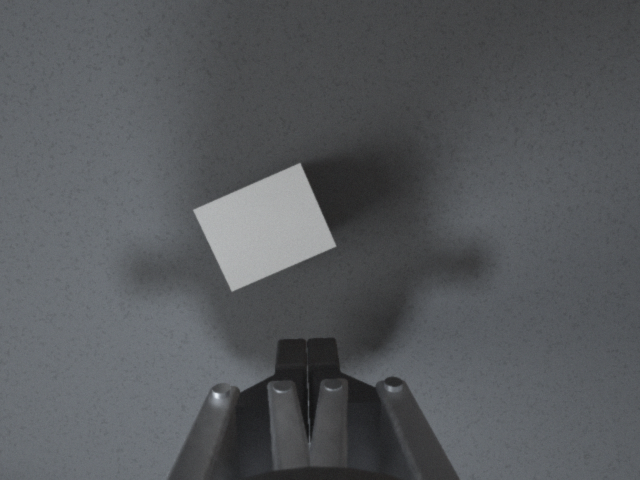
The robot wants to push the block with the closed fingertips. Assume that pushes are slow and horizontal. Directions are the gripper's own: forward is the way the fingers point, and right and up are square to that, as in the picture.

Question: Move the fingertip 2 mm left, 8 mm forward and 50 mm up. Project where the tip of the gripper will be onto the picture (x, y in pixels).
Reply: [296, 213]

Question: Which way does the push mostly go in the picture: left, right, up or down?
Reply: up

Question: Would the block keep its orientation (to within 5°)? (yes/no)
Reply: no

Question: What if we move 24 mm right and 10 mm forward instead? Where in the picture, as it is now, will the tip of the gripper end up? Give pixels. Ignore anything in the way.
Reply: [381, 357]
